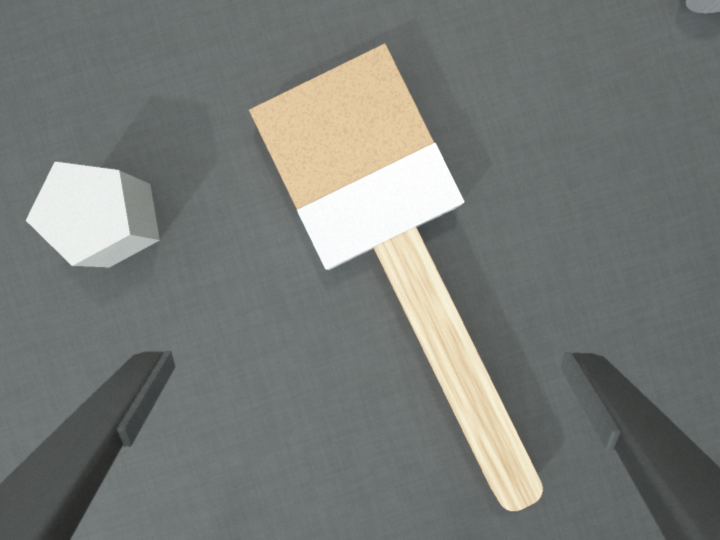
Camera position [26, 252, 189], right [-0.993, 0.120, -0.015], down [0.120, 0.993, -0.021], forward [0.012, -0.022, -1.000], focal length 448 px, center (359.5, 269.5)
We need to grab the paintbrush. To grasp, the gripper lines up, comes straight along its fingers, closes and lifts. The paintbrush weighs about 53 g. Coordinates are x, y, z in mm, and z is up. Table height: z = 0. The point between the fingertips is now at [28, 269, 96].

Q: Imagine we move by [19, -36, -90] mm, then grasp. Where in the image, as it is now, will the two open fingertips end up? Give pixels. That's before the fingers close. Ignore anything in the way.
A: [212, 237] and [406, 237]

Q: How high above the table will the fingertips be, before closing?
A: 6 mm

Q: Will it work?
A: No

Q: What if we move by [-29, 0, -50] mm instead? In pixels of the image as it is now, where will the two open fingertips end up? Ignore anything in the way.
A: [329, 320] and [583, 320]

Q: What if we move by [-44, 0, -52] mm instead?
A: [379, 313] and [629, 314]

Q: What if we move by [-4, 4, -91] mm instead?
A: [279, 328] and [475, 328]

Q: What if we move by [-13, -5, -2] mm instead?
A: [236, 324] and [618, 325]

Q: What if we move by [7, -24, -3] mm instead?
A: [133, 249] and [507, 249]

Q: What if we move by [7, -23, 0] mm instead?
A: [129, 251] and [514, 251]
